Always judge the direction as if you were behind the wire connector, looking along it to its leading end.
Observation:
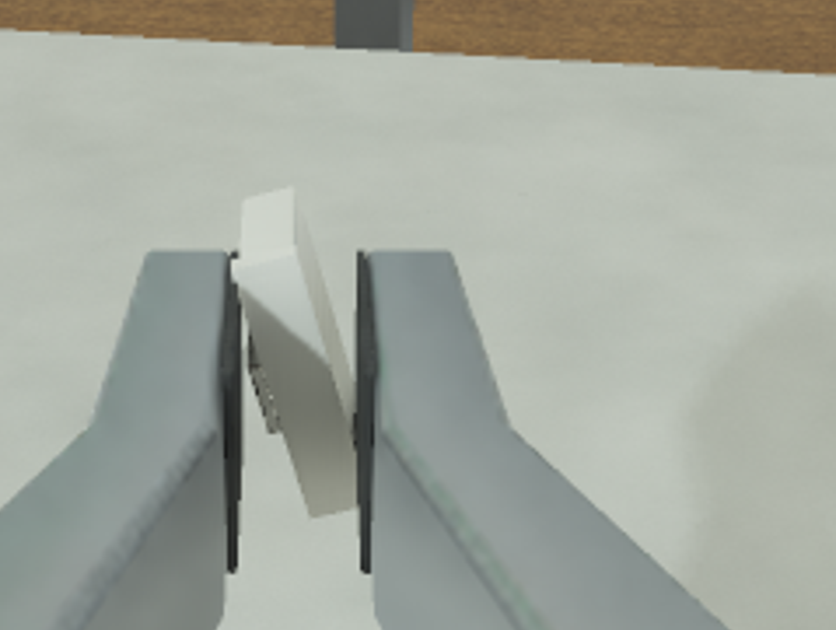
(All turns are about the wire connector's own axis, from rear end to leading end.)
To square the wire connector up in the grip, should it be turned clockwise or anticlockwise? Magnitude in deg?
clockwise, 15.2 deg

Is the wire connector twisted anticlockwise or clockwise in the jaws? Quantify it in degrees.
anticlockwise, 15.2 deg
